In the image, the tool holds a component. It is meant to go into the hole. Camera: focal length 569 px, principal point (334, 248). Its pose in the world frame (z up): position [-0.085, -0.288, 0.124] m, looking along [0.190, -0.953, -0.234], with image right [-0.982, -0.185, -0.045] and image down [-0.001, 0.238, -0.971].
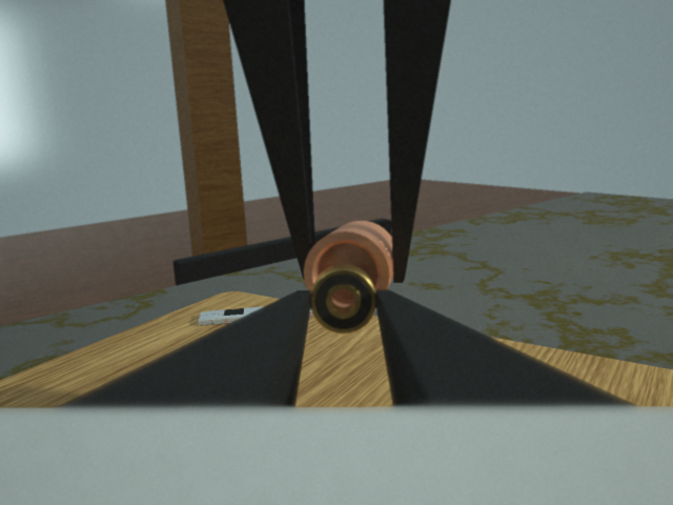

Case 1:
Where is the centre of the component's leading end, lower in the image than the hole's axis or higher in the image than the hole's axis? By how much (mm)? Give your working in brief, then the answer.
Leading end at (343, 295), hole at (346, 274)
Gap along the axis ≈ 9.1 mm
Pushed straight in, it lands at (348, 288)
Its miss has a component of 13.8 px down in the image
Scale that way ≈ 3.25 px/mm
Offset = 13.8 / 3.25 = 4.2 mm
So: lower, 4.2 mm
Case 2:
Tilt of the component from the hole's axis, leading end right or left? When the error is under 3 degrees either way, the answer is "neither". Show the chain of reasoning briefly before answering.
Leading end at (343, 295)
10 mm back along its center line: (343, 303)
If it were straight, that would be at (336, 303)
The difference has a component of 6.4 px right
At about 3.65 px/mm, that's 6.4 / 3.65 = 1.8 mm
Its rear end leans asin(1.8 / 10) = 10° that way, so its leading end points left
So: left
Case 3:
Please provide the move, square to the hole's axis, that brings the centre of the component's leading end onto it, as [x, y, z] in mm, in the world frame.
[0.6, -0.4, 4.2]
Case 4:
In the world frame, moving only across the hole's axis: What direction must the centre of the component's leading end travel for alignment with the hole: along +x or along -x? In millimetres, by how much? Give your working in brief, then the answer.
Move right ≈ -0.8 mm, along [-1.00, 0.00, -0.03]
Move down in the image ≈ -4.2 mm, along [0.03, 0.09, -1.00]
x: -0.8 × -1.0 + -4.2 × 0.03 = 0.7 mm
So: +x, 0.7 mm
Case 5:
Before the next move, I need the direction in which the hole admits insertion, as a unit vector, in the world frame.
[0.00, -1.00, -0.09]
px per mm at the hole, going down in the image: 3.3
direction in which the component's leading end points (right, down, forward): [0.01, -0.14, 0.99]
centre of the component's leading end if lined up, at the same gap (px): (340, 280)
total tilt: 10 degrees
